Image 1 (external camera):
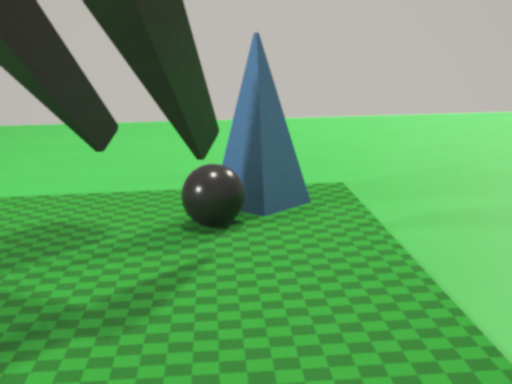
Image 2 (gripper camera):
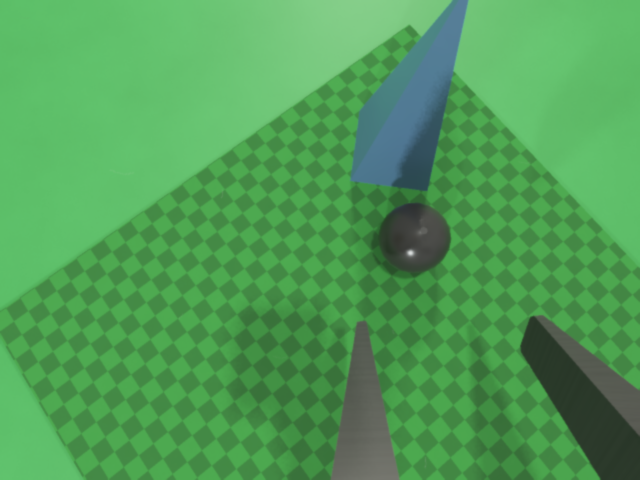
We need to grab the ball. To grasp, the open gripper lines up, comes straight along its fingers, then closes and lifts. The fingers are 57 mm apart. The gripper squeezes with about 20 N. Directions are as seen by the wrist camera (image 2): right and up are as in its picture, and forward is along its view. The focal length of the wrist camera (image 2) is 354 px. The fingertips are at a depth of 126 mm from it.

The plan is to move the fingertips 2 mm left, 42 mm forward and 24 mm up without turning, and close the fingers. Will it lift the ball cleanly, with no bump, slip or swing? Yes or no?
Yes

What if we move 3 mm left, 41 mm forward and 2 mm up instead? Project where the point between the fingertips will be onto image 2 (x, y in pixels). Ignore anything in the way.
(407, 306)

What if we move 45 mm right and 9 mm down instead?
(571, 358)

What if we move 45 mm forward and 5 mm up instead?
(412, 299)

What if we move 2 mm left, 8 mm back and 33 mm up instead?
(447, 242)

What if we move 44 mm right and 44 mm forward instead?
(503, 309)

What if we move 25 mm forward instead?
(424, 318)

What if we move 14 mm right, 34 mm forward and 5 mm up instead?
(450, 303)
